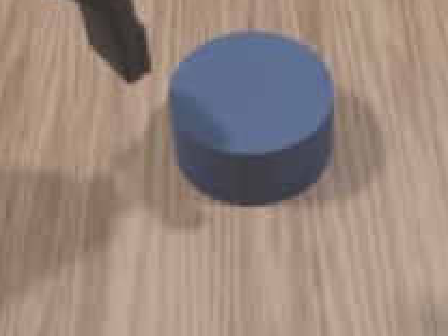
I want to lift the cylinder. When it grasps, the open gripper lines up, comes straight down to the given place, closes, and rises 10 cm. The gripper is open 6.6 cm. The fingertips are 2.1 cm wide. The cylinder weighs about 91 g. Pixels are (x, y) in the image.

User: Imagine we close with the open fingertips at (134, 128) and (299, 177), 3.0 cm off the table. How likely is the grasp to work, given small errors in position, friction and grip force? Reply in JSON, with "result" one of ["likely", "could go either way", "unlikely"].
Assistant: {"result": "unlikely"}
